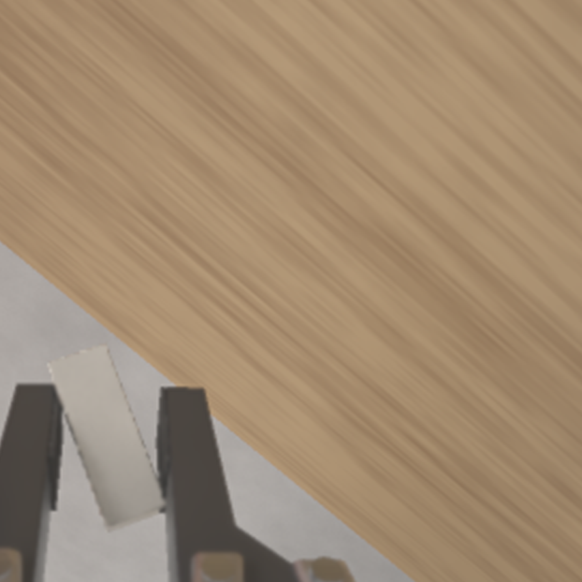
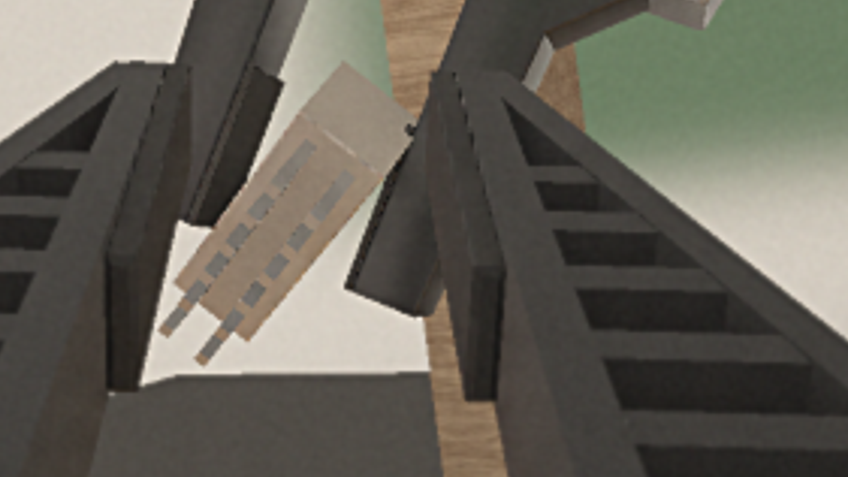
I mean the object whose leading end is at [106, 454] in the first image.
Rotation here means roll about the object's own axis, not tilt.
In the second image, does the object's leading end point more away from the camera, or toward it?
toward
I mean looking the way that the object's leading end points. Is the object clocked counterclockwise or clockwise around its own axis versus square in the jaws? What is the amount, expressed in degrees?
counterclockwise, 21°
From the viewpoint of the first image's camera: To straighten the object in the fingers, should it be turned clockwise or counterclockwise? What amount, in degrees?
clockwise, 21°
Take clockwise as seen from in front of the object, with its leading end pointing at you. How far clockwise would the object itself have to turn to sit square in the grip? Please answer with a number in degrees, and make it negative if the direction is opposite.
-21
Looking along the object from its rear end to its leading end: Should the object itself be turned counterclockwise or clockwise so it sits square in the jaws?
clockwise
